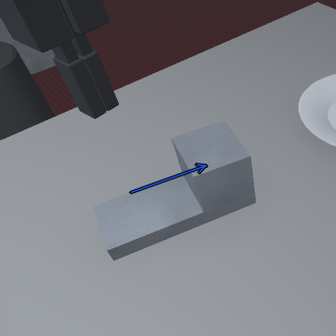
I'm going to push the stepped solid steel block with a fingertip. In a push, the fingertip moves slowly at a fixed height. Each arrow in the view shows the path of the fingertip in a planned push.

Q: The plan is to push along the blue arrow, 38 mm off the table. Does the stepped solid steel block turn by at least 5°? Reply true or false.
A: false

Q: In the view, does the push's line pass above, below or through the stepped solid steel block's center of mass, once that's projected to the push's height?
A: Through it

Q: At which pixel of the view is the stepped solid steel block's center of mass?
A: (196, 184)

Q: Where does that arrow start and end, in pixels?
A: From (130, 192) to (205, 165)
